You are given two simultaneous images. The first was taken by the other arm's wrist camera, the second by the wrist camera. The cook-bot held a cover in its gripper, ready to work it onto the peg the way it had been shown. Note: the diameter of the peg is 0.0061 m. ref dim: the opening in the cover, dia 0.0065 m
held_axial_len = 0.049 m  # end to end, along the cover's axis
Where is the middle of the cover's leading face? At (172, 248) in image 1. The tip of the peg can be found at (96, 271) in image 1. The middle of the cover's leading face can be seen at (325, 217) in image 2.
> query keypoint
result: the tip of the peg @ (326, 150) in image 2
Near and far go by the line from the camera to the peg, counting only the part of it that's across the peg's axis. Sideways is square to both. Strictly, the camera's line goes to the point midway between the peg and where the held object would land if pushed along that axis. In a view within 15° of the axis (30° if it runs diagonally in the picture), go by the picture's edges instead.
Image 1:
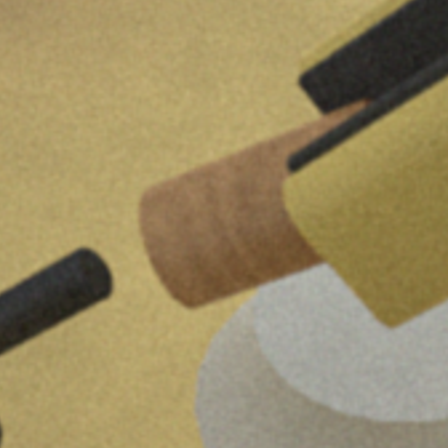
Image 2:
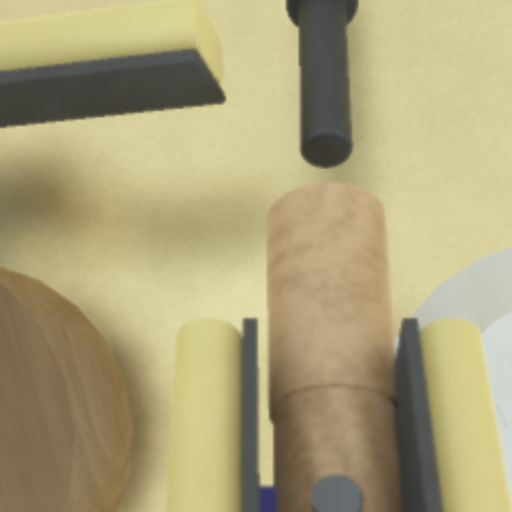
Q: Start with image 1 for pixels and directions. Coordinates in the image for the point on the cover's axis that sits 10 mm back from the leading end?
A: (259, 215)
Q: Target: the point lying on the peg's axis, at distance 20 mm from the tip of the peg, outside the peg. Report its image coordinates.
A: (249, 186)
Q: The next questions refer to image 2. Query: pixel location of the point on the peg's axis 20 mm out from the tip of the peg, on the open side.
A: (330, 283)
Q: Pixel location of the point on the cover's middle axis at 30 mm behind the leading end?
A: (335, 467)
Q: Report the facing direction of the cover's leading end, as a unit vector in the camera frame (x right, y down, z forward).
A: [0.00, -0.89, 0.45]
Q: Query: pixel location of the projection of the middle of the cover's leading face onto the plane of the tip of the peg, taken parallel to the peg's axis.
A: (324, 162)
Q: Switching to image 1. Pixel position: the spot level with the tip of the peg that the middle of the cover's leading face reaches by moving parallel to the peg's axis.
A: (107, 284)
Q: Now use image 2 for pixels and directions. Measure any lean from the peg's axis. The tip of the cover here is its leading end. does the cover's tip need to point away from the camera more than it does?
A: yes
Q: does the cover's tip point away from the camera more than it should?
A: no
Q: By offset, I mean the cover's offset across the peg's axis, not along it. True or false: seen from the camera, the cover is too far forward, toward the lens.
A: False
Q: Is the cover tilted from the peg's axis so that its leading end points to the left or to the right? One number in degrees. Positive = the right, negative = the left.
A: -0.6
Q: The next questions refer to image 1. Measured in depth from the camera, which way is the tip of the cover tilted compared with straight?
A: Toward the camera
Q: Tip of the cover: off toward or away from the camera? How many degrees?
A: Toward, 4.9°
